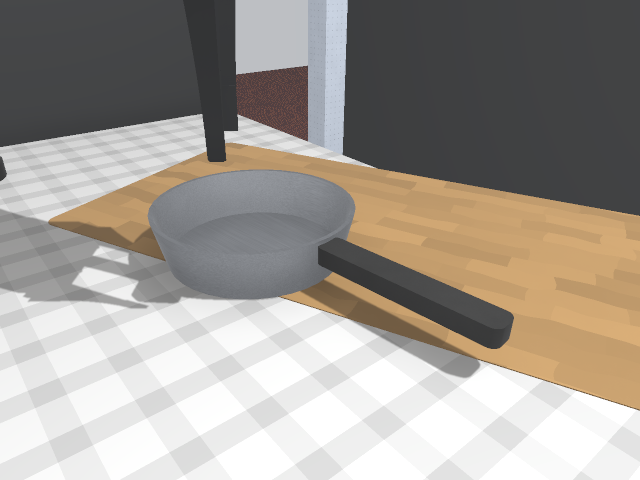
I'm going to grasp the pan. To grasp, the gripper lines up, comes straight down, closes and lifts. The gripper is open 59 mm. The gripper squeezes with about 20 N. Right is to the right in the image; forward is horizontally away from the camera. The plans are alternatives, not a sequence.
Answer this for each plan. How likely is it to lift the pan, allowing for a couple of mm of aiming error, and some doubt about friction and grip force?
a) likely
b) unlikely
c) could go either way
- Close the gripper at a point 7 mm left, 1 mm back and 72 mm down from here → b
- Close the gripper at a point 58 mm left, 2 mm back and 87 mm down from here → b
